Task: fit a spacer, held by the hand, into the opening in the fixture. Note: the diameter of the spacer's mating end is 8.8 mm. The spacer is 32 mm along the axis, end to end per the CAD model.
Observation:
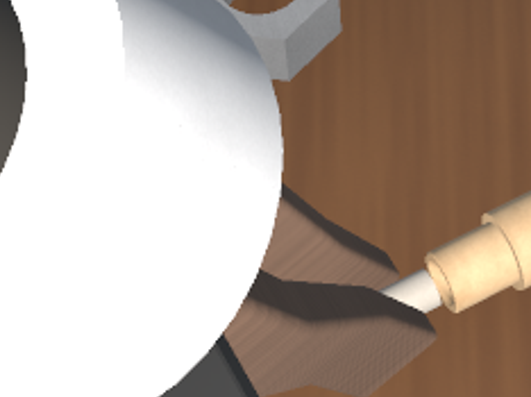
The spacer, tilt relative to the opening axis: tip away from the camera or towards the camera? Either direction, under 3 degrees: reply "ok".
ok
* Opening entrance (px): (440, 283)
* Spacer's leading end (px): (431, 287)
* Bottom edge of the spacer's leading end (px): (440, 305)
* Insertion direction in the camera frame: [0.85, -0.39, 0.35]
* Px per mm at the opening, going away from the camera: 1.1
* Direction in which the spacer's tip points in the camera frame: [0.85, -0.39, 0.34]
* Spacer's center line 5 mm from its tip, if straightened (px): (410, 297)
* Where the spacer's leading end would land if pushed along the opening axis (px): (440, 282)
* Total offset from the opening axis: 0.3 mm
